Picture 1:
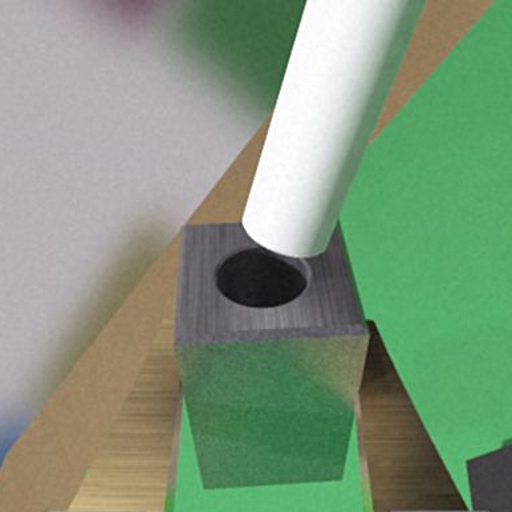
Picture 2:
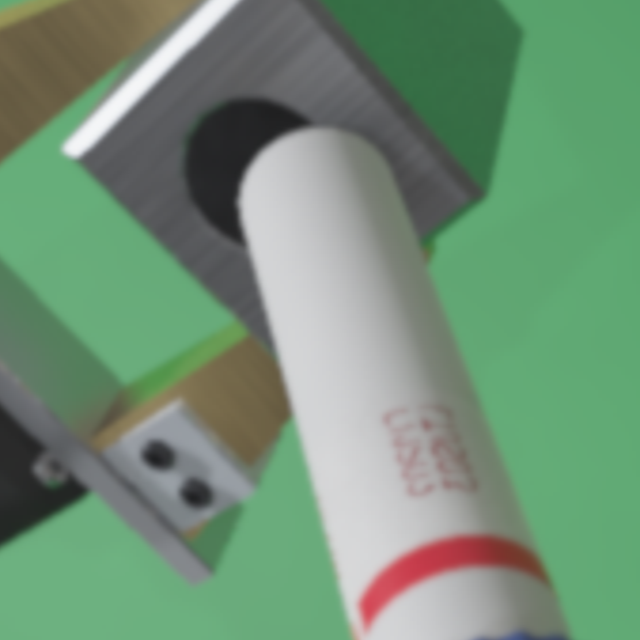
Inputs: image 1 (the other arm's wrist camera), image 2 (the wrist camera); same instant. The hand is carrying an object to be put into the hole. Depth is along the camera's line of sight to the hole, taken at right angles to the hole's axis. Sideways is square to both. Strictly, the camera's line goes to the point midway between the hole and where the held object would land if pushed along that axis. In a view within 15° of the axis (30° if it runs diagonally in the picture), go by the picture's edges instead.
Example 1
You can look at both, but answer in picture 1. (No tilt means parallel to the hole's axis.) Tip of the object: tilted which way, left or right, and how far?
17° to the left
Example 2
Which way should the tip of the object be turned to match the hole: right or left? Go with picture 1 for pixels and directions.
Right
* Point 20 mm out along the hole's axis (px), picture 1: (260, 183)
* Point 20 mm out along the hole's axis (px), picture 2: (221, 260)
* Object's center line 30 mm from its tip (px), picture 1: (339, 76)
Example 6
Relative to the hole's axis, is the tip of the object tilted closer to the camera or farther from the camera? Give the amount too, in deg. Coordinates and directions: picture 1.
Closer, 12°
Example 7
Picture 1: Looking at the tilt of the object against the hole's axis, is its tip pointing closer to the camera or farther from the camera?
Closer
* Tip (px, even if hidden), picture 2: (317, 196)
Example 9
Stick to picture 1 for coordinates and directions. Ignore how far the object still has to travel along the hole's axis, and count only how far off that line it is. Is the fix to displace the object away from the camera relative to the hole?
No
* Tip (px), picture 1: (283, 236)
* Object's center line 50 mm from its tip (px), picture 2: (413, 490)
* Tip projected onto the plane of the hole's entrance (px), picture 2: (323, 180)
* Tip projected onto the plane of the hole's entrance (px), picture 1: (283, 254)
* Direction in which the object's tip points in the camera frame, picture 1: [-0.29, 0.78, 0.56]
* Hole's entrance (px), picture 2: (260, 180)
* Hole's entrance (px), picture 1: (262, 274)
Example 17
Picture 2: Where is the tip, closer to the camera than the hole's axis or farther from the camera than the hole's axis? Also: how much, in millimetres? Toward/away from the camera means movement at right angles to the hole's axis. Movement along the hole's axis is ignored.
Closer, 4 mm
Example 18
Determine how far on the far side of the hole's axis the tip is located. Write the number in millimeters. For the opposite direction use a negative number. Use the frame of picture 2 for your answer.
-4
